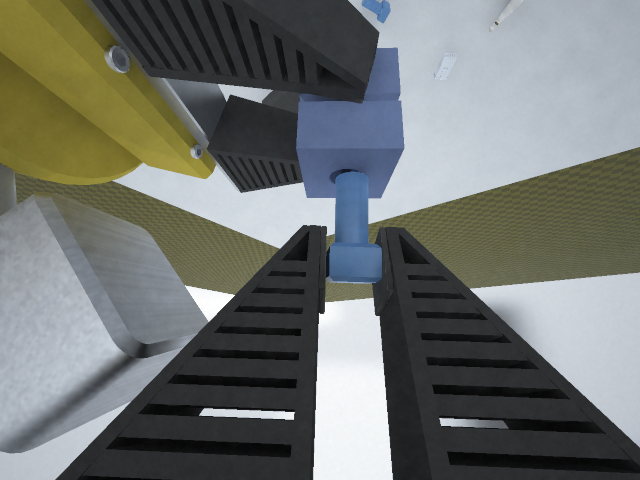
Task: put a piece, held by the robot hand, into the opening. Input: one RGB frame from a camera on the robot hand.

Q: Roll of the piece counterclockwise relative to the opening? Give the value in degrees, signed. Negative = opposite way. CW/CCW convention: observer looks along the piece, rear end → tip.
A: -6
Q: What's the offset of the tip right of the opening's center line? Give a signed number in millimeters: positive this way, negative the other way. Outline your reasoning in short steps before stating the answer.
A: Tip at (351, 178), opening at (346, 177)
Gap along the axis ≈ 1.7 mm
Pushed straight in, it lands at (351, 172)
Its miss has a component of 5.7 px right
Scale that way ≈ 4.02 px/mm
Offset = 5.7 / 4.02 = 1.4 mm
Answer: 1.4
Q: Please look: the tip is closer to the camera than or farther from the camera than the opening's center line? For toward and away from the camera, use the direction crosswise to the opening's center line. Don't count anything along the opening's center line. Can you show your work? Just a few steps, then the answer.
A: Tip at (351, 178), opening at (346, 177)
Gap along the axis ≈ 1.7 mm
Pushed straight in, it lands at (351, 172)
Its miss has a component of 5.3 px closer to the camera
Scale that way ≈ 2.0 px/mm
Offset = 5.3 / 2.0 = 2.6 mm
Answer: Closer
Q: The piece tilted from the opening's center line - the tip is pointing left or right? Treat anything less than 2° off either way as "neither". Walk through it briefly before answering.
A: Tip at (351, 178)
20 mm back along its center line: (351, 260)
If it were straight, that would be at (352, 259)
The difference has a component of 1.0 px left
At about 4.47 px/mm, that's 1.0 / 4.47 = 0.2 mm
Its rear end leans asin(0.2 / 20) = 1° that way, so its tip points right
Answer: neither
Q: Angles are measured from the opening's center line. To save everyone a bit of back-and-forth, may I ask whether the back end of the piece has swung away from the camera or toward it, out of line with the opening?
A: Away
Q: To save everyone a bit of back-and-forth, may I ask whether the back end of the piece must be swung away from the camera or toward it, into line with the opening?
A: Toward
